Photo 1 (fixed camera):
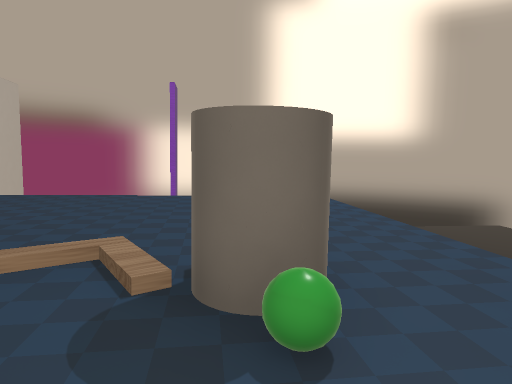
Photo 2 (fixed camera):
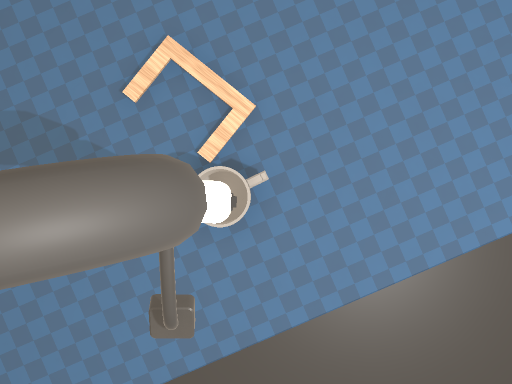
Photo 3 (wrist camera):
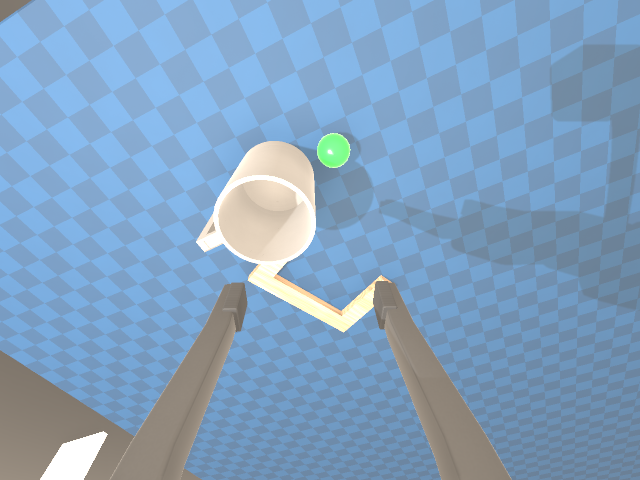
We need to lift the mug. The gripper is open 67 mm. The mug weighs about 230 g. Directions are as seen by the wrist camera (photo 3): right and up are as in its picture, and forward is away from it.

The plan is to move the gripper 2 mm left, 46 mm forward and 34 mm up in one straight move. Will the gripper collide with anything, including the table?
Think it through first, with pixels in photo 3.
Path of the gripper's tip: (310, 292) to (309, 230)
Height above the table: 182 mm to 125 mm
Nothing is in the way.
Answer: No.

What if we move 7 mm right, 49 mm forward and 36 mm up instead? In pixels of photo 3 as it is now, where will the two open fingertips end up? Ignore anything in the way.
(274, 228) and (371, 227)

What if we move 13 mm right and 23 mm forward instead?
(277, 286) and (388, 285)

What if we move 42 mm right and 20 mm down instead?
(326, 331) and (452, 329)

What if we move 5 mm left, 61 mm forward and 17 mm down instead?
(259, 302) and (351, 300)
